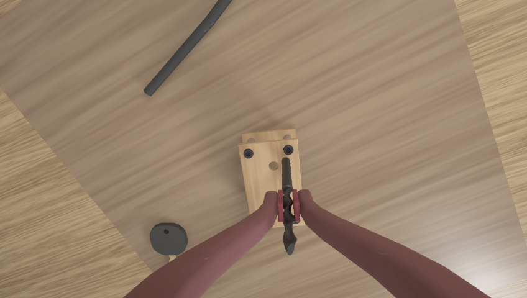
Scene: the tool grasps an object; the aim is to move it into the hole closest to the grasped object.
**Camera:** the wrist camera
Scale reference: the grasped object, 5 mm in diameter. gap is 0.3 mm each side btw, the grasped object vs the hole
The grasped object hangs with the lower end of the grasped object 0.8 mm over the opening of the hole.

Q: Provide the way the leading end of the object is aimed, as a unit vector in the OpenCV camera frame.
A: [0.05, -0.36, 0.93]
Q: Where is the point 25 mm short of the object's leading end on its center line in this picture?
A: [286, 181]
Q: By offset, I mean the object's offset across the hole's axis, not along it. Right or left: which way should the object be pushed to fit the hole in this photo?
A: It should be pushed to the left.
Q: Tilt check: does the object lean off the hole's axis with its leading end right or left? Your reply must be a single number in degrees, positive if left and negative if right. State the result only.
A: 0
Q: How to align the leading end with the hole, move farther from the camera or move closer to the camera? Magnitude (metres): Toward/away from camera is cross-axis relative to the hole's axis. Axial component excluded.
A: 0.0035 m farther
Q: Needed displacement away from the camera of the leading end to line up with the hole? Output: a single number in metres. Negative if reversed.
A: +0.0035
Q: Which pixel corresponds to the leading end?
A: [285, 160]
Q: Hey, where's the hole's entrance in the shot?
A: [273, 166]
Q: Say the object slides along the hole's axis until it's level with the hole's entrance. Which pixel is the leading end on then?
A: [285, 160]
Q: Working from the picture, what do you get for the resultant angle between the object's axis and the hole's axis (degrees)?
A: 0
